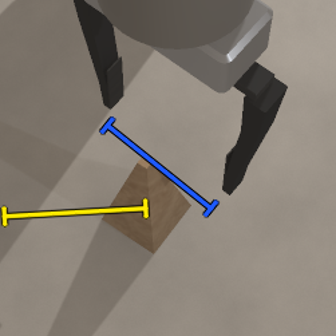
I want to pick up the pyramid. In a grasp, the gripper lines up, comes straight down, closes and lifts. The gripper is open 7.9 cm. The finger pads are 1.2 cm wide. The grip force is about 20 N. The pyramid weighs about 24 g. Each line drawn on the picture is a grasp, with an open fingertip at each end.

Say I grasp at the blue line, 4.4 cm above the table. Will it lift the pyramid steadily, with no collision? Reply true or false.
true
